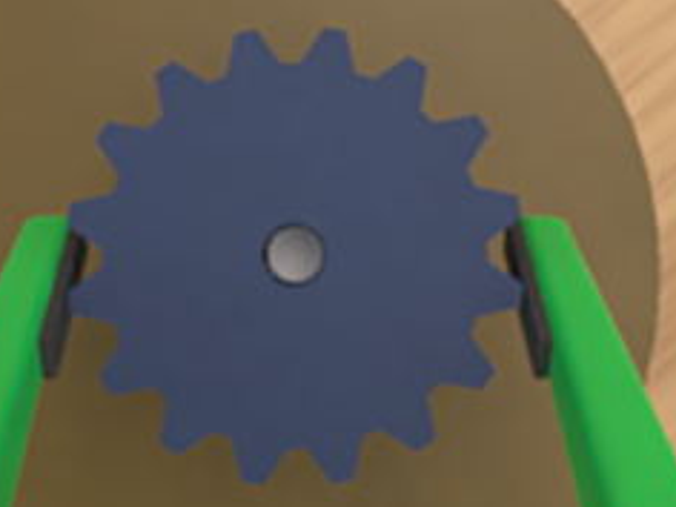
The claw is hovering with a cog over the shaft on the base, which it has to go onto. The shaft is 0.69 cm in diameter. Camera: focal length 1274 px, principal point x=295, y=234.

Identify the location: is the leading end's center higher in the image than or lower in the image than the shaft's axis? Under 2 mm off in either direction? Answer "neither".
neither

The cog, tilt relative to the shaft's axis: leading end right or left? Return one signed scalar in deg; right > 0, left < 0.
+1

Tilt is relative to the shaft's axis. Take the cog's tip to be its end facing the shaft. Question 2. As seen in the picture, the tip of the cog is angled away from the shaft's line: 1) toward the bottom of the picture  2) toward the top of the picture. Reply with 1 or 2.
1

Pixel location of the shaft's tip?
x=295, y=254

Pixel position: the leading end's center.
x=295, y=256

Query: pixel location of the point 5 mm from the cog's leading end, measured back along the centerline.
x=294, y=255

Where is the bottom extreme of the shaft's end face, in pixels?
x=295, y=281

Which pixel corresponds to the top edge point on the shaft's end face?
x=295, y=227

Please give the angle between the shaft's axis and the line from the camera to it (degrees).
4°

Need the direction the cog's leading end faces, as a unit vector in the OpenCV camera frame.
[0.03, 0.03, 1.00]

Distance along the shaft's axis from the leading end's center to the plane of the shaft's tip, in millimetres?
Can't tell exactly from nearly end-on: about 0 to 8 mm. A look from the side would help.

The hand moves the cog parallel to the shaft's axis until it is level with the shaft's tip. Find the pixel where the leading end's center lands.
x=296, y=254

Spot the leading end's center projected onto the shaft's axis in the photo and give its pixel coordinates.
x=295, y=256
